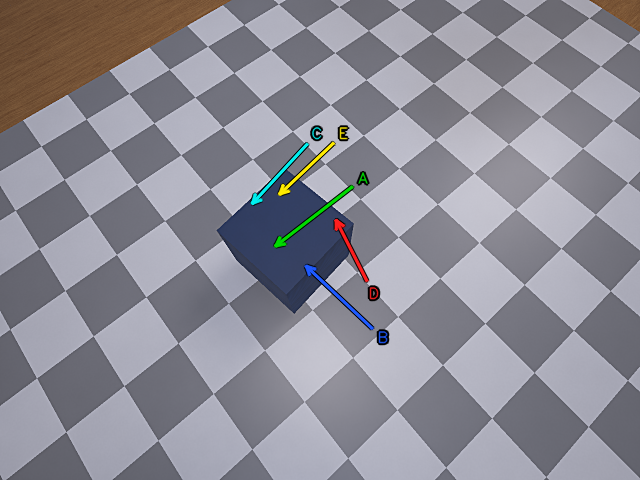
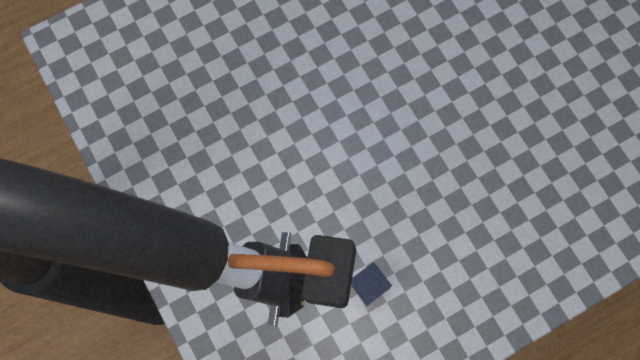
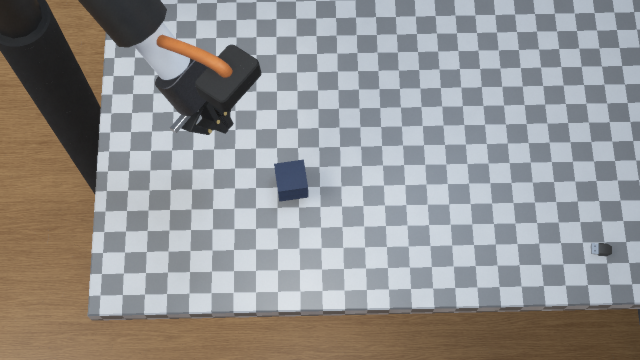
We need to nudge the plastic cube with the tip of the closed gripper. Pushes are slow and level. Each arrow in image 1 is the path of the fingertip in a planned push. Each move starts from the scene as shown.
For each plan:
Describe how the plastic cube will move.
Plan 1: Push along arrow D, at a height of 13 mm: It slides, and turns counterclockwise by about 45° (seen from above).
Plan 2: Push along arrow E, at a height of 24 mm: It slides, and turns counterclockwise by about 15° (seen from above).
